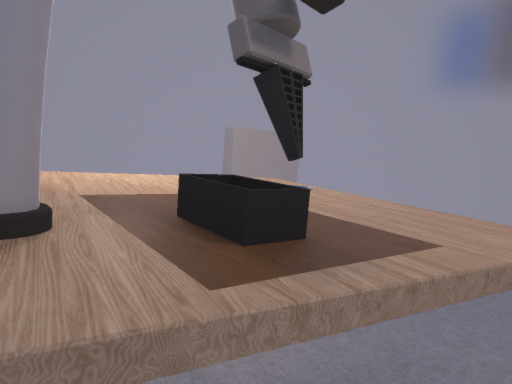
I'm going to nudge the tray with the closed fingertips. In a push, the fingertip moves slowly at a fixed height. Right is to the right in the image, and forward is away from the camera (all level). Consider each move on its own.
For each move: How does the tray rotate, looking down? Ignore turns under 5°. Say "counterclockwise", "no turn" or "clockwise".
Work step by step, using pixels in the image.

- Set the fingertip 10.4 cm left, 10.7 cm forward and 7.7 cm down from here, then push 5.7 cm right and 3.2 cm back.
Center of mass: (237, 209)
Path: (209, 205) to (249, 212)
Looking along the push, its line passes 5.8 cm left of the center of mass.
Pushing on the left turns it clockwise.
Answer: clockwise

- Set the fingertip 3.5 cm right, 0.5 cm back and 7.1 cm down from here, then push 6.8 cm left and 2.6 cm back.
Center of mass: (237, 209)
Path: (322, 225) to (261, 226)
Looking along the push, its line passes 5.5 cm left of the center of mass.
Pushing on the left turns it clockwise.
Answer: clockwise

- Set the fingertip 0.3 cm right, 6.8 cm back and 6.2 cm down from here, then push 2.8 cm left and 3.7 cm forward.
Center of mass: (237, 209)
Path: (301, 228) to (269, 218)
The line of the push goes through the center of mass.
That leaves almost no lever to turn it.
Answer: no turn
